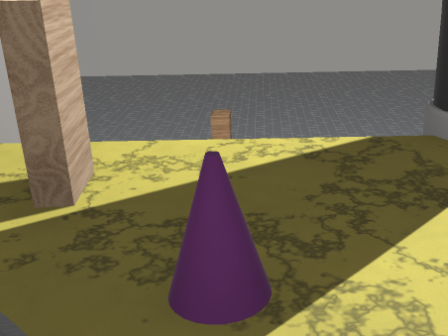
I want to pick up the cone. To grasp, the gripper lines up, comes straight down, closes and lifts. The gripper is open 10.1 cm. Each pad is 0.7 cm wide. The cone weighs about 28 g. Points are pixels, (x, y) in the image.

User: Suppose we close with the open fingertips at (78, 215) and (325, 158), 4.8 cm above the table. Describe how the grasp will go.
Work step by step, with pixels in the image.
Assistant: Way in: clear.
The fingers overlap it by 1.2 cm from their tips.
Width at the pads: 1.1 cm
Once gripped, the pads press on it about 15° from head-on.
Weight: about 28 g
Center of mass: (218, 255), 0.1 cm horizontally from the middle of where it's gripped
The pads can hold that.
Answer: It's held firmly, and lifts cleanly.
